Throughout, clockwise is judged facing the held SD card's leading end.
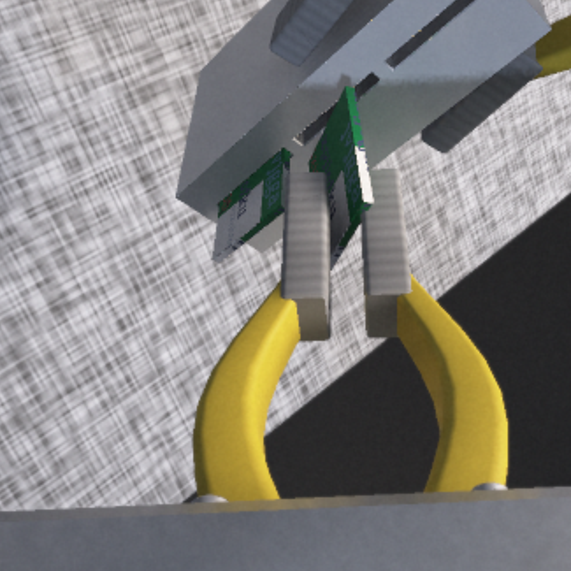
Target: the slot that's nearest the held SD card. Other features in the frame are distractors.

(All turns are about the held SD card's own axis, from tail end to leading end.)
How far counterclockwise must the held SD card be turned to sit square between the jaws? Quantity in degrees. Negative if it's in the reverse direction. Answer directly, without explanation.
-24
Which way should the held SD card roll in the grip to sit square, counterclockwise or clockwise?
clockwise
